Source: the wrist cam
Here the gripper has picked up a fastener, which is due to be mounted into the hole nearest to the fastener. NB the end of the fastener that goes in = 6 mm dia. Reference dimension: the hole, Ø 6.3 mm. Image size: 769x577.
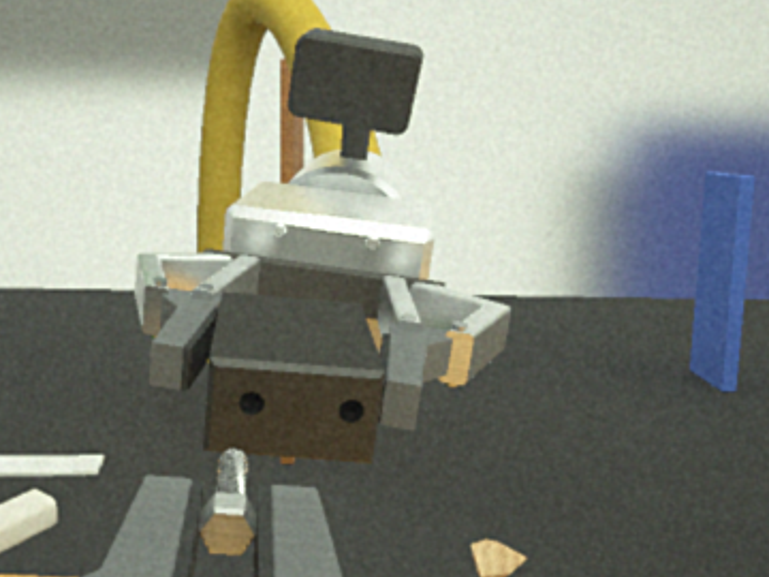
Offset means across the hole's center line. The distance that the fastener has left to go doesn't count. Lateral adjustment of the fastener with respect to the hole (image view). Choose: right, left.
Right
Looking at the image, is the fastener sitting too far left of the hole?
Yes
